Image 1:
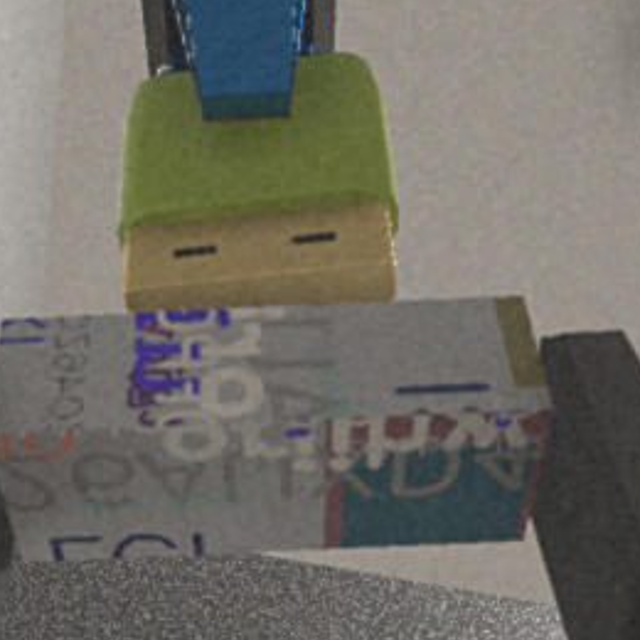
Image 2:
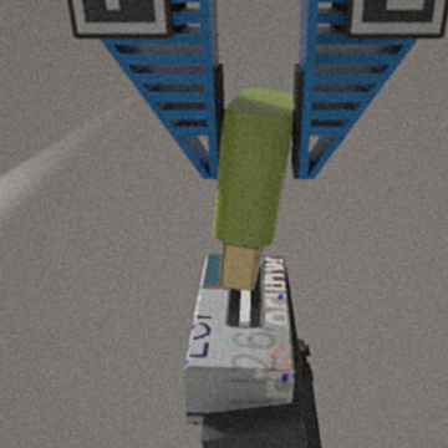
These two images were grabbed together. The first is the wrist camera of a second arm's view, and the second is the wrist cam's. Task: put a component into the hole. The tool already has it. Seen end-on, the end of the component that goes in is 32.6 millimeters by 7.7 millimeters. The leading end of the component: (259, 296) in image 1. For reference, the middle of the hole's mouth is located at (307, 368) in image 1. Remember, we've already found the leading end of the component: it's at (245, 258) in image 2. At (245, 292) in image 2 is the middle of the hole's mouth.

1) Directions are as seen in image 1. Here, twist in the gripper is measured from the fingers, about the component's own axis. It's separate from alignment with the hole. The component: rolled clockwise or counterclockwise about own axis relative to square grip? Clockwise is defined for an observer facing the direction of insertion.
Clockwise
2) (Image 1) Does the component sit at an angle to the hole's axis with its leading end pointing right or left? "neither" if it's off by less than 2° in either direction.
neither
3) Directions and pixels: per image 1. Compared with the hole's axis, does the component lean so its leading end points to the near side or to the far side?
Far side
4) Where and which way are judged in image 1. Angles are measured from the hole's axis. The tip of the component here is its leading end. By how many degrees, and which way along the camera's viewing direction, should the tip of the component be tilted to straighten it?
5° toward the camera
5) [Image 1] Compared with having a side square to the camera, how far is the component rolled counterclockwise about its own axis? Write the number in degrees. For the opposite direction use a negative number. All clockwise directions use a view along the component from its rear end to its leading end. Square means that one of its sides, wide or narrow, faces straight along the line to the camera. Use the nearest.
-7
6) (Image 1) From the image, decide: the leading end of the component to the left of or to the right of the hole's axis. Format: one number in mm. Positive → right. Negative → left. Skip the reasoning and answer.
-4.9
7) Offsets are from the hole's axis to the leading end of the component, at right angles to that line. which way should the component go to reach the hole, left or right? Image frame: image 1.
right
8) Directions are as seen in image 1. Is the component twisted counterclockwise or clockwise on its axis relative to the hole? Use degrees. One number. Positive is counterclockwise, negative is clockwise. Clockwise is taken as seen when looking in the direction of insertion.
-6
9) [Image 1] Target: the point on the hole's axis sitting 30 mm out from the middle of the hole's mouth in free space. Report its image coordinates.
(292, 193)
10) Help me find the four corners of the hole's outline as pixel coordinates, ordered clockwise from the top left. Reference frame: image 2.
(232, 263), (261, 264), (262, 327), (226, 326)
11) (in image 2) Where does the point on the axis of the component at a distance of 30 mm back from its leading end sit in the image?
(261, 129)
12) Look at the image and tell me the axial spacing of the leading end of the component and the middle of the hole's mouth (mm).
12.1 mm
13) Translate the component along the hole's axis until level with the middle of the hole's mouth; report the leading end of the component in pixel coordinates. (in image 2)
(243, 301)
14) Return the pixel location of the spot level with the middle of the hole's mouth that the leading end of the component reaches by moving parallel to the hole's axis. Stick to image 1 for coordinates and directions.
(263, 372)
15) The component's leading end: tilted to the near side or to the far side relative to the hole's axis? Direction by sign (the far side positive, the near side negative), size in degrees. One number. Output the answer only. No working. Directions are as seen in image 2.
-1
